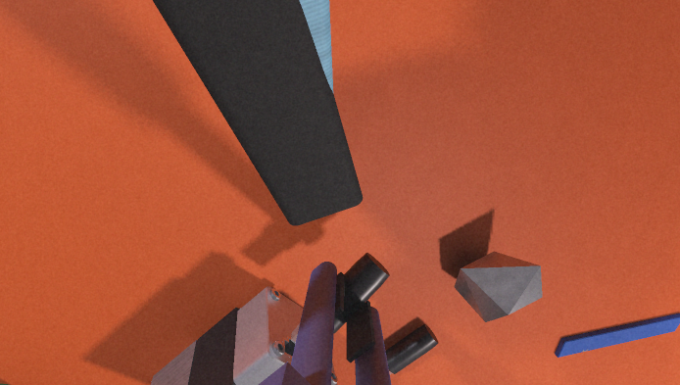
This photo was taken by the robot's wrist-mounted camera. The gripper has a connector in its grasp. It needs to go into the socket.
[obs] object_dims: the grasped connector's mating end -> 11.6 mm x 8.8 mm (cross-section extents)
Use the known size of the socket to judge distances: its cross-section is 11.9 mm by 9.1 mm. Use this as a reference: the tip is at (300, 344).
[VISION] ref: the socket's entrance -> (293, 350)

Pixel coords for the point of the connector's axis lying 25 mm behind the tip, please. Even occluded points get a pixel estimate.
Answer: (338, 305)
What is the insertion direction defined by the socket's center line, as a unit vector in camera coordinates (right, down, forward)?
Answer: [-0.75, 0.64, 0.15]
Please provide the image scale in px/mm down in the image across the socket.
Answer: 2.2
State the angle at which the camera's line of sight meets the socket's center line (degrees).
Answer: 60°
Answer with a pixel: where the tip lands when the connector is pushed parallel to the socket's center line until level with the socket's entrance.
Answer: (289, 353)
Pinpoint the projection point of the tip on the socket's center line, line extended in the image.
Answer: (305, 342)
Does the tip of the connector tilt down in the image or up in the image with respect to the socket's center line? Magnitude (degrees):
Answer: Down, 7°
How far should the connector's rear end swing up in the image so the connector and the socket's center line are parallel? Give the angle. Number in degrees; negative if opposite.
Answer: -7
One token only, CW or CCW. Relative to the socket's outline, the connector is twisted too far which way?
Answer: CW
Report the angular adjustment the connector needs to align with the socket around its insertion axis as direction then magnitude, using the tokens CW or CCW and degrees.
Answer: CCW 20
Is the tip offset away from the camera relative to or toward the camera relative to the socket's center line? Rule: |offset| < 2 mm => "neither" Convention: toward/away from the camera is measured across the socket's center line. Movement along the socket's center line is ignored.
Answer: Toward
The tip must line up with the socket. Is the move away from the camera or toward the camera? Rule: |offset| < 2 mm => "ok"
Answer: Away
